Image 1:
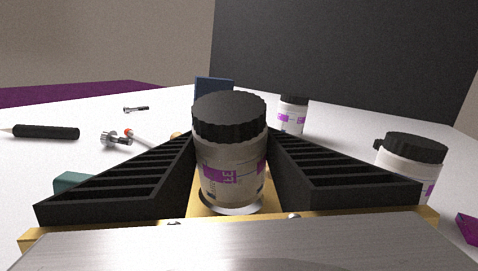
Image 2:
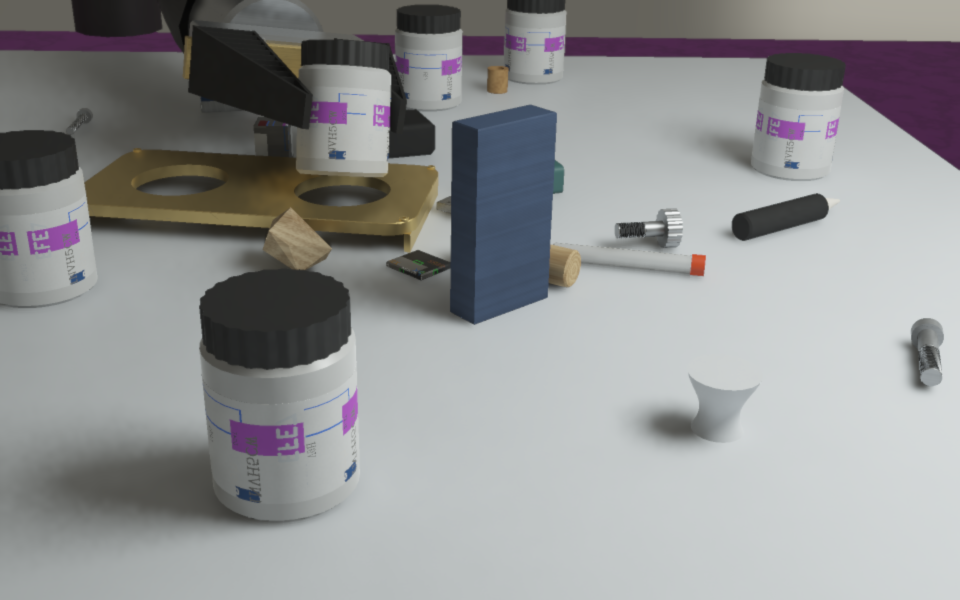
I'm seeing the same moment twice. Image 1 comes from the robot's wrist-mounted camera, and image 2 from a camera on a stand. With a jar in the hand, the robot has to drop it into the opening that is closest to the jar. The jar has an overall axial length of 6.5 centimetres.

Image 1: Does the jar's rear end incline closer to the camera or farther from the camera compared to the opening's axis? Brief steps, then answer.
If it were straight, the jar would be seen about 60° from end-on
It's seen about 44° from end-on
Its rear end leans 60 - 44 = 16° closer to the camera, so its leading end points farther from the camera
=> Closer
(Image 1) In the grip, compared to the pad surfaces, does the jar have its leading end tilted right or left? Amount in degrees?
0 degrees
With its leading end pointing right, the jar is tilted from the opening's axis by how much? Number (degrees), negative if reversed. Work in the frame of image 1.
8
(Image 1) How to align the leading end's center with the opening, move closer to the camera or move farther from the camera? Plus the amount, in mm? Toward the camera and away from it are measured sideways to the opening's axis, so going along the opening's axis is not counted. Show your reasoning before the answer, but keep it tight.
Image 1: leading end at (233, 185), opening at (231, 194)
Image 2: leading end at (341, 174), opening at (342, 189)
Let g be the gap along the axis, d the offset away from image 1's camera, and s the offset to the right in image 1
s ≈ 0.1 mm
In image 1 it looks 6.7 mm out along the axis: 0.84 g + 0.54 d = 6.7
In image 2 it looks 7.5 mm out along the axis: 0.94 g - 0.32 d - 0.08 s = 7.5
Solving: g = 8.0 mm, d = 0.0 mm
=> 0.0 mm
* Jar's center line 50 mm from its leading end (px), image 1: (229, 127)
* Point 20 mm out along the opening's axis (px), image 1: (235, 170)
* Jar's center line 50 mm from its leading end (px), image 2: (344, 75)
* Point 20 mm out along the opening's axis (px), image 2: (341, 152)
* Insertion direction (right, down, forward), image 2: [-0.02, 0.90, 0.43]
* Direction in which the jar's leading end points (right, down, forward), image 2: [-0.05, 0.99, 0.13]
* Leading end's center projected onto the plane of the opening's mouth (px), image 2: (342, 189)
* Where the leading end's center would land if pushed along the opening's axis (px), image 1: (231, 194)
